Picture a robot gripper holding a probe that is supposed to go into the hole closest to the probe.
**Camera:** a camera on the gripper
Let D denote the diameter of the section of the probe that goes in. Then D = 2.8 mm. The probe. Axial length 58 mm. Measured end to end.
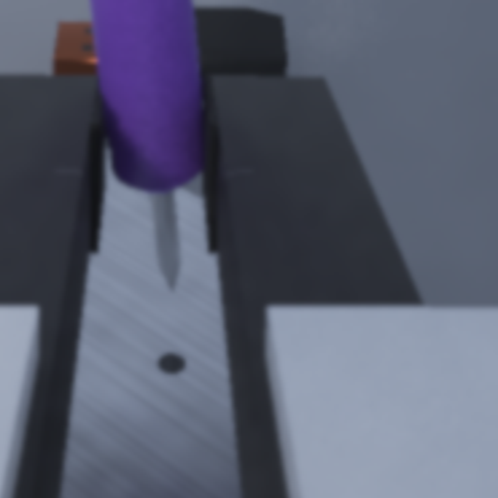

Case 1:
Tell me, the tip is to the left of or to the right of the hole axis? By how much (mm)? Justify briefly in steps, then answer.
Tip at (172, 290), hole at (171, 363)
Gap along the axis ≈ 9.4 mm
Pushed straight in, it lands at (171, 351)
Its miss has a component of 0.3 px to the left
Scale that way ≈ 8.5 px/mm
Offset = 0.3 / 8.5 = 0.0 mm
=> 0.0 mm

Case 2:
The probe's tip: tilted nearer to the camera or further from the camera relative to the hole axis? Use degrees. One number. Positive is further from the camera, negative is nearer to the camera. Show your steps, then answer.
If it were straight, the probe would be seen about 47° from end-on
It's seen about 48° from end-on
Its top leans 48 - 47 = 1° further from the camera, so its tip points nearer to the camera
=> -1

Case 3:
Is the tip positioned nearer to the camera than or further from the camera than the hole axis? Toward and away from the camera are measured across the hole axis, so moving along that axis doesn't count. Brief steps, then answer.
Tip at (172, 290), hole at (171, 363)
Gap along the axis ≈ 9.4 mm
Pushed straight in, it lands at (171, 351)
Its miss has a component of 12.5 px further from the camera
Scale that way ≈ 6.42 px/mm
Offset = 12.5 / 6.42 = 1.9 mm
=> Further

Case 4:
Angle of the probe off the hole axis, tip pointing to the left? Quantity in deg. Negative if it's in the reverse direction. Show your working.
Tip at (172, 290)
30 mm back along its center line: (149, 73)
If it were straight, that would be at (176, 74)
The difference has a component of 27.3 px to the left
At about 9.47 px/mm, that's 27.3 / 9.47 = 2.9 mm
Its top leans asin(2.9 / 30) = 6° that way, so its tip points to the right
=> -6
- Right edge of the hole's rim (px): (185, 363)
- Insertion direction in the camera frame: [-0.02, 0.89, 0.45]
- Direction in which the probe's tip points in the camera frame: [0.08, 0.89, 0.44]
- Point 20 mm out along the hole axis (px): (173, 230)
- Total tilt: 6 degrees
